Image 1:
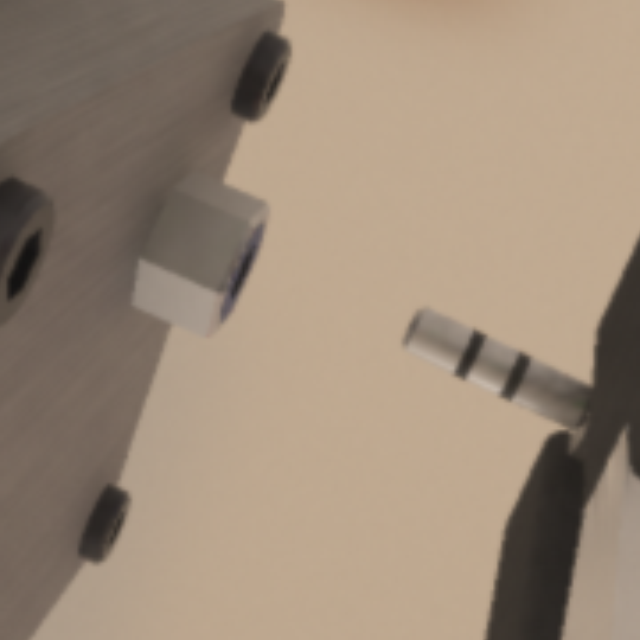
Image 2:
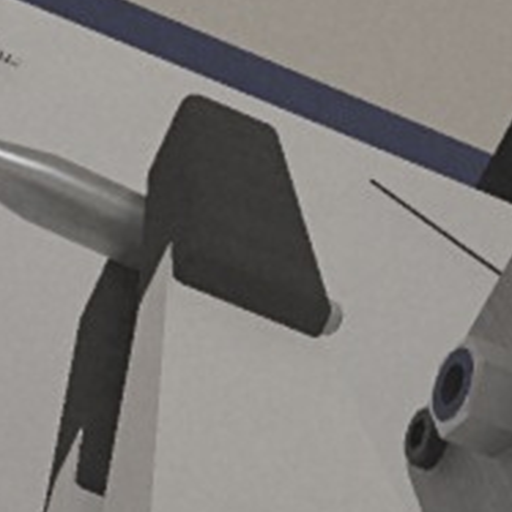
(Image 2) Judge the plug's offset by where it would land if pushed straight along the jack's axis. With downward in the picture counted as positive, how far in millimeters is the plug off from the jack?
-1.4 mm
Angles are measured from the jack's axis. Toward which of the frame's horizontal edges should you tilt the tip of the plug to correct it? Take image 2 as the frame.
Toward the top edge
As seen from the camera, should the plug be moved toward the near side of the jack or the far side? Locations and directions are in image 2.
near
